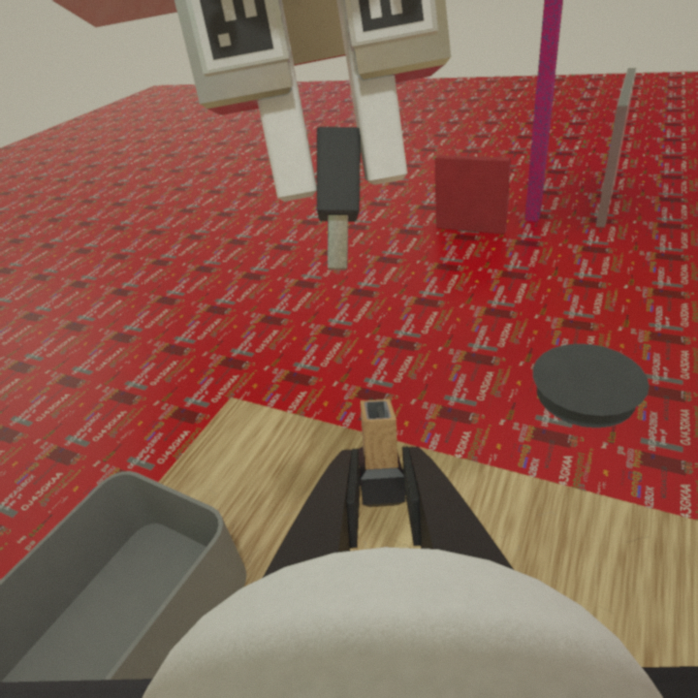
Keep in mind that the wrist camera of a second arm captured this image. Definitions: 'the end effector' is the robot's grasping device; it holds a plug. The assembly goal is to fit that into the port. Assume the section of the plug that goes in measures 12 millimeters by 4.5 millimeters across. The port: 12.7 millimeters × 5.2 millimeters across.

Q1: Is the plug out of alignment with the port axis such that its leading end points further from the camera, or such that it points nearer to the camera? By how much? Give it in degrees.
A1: Nearer, 7°
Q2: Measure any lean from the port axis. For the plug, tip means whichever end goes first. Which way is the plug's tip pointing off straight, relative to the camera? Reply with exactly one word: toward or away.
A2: toward
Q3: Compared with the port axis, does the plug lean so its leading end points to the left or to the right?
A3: Left
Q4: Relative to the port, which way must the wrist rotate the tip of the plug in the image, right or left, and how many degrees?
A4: Right, 4 degrees
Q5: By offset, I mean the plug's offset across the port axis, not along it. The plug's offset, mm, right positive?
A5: -8 mm
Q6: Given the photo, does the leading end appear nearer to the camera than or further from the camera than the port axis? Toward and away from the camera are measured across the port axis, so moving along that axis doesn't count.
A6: Nearer
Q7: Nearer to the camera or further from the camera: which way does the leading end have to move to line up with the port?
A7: Further
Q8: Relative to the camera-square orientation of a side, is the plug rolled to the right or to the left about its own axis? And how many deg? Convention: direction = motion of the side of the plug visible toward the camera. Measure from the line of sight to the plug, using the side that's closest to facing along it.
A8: 0°
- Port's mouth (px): (377, 409)
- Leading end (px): (337, 269)
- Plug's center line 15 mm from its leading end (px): (338, 204)
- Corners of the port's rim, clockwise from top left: (365, 402), (384, 401), (389, 417), (368, 419)
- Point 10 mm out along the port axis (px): (375, 373)
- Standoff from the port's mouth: 38 mm
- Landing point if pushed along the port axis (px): (346, 421)
